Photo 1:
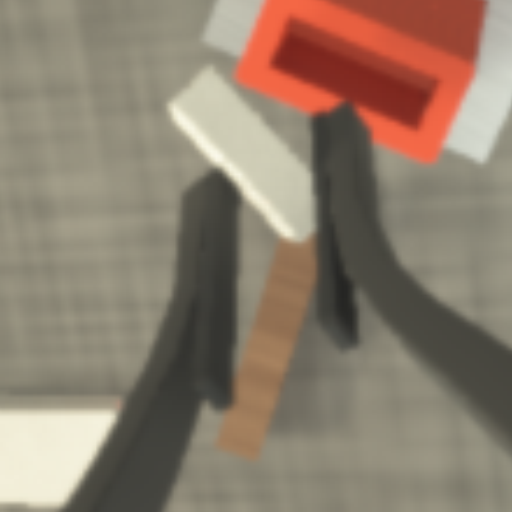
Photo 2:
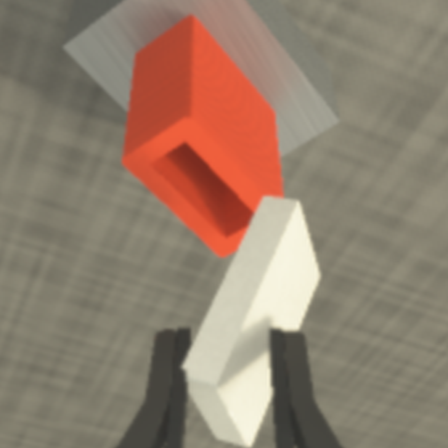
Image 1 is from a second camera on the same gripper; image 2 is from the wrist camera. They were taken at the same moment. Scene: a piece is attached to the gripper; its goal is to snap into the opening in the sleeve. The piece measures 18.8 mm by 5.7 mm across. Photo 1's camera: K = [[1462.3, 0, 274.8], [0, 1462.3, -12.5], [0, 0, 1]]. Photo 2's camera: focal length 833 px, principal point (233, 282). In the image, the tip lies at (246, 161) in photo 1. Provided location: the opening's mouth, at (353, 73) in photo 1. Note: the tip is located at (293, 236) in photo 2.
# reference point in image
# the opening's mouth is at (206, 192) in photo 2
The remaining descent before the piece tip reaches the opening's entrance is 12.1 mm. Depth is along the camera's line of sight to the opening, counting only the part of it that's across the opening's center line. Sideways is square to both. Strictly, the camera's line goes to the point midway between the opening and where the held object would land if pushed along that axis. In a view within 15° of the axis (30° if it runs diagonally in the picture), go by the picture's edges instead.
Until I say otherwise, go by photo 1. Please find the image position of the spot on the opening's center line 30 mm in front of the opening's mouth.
(316, 159)
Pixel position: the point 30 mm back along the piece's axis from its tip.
(254, 153)
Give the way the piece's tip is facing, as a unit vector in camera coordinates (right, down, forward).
[-0.05, 0.15, 0.99]
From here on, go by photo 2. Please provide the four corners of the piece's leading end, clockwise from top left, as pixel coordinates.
(264, 194), (299, 199), (320, 274), (288, 269)
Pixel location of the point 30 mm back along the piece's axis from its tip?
(221, 400)
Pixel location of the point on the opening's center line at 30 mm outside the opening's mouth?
(206, 325)
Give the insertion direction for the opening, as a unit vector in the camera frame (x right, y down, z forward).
[-0.02, -0.71, 0.70]
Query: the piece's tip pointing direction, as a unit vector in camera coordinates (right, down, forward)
[0.37, -0.79, 0.48]
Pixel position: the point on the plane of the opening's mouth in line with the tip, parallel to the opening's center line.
(288, 187)
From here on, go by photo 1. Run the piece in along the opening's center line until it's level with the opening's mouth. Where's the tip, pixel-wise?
(265, 127)
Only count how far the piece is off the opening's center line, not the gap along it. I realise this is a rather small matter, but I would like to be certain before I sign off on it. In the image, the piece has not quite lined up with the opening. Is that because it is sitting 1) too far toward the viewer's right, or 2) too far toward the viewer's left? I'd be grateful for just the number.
2
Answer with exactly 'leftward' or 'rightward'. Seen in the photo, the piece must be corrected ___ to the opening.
rightward
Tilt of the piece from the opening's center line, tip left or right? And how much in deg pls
Left, 2 deg
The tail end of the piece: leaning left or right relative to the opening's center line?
Right
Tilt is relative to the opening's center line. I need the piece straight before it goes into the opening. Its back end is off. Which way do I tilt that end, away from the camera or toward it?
Away from the camera.
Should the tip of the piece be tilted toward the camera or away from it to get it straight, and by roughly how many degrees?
Toward the camera, 27°
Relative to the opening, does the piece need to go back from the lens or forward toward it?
Forward toward the lens, 11.9 mm.
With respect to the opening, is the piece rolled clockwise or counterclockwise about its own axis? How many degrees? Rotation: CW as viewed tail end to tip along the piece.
Clockwise, 24 deg
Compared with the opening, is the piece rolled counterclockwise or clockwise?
Clockwise
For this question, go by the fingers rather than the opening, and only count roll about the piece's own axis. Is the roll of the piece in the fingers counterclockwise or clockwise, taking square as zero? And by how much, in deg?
Counterclockwise, 16 deg
